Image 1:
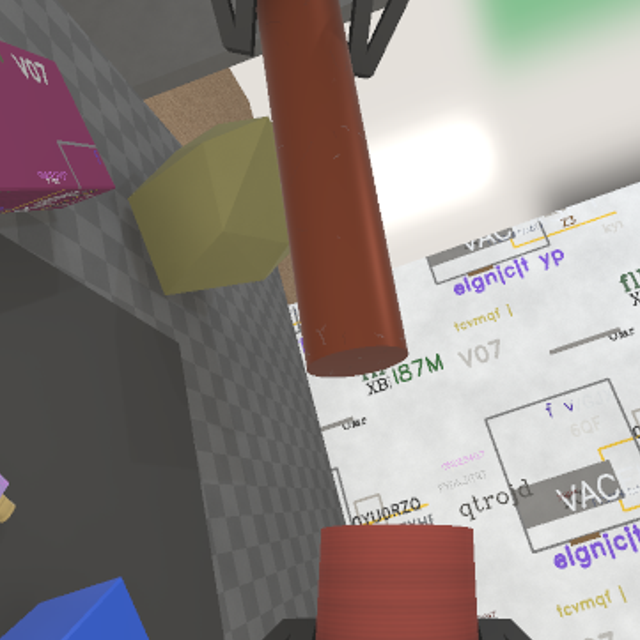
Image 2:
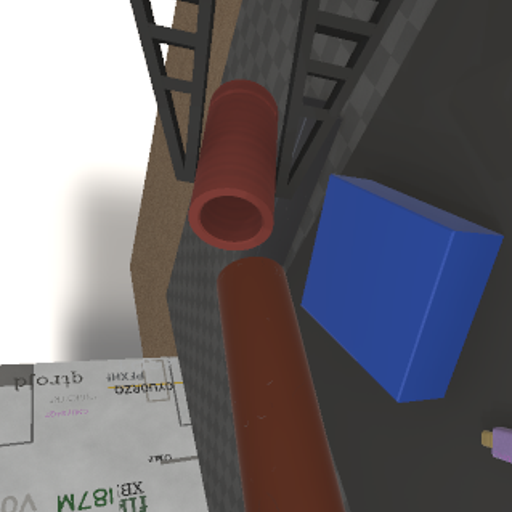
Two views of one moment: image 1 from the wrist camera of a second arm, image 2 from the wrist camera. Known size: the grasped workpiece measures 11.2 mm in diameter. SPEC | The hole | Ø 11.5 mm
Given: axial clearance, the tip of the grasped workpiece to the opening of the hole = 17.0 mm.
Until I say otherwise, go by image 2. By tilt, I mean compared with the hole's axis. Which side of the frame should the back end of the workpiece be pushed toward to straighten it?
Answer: Left

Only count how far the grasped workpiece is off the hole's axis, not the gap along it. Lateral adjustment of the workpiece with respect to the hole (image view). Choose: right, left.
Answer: Left

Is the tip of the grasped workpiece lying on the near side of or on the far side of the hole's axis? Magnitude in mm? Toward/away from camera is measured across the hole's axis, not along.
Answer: 3.7 mm to the near side

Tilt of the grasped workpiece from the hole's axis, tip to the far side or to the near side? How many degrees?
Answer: 5° to the far side

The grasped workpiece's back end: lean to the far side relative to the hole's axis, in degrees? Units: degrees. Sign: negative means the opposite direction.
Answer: -5
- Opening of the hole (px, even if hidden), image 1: (397,529)
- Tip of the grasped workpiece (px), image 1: (358,362)
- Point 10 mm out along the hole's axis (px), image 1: (397,434)
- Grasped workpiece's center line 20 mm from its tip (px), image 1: (331,203)
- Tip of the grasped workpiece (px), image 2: (251,282)
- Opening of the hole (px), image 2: (231,221)
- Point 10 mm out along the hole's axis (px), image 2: (226,261)
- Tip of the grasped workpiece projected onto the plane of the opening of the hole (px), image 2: (257,209)
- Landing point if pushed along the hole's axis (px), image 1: (353,527)
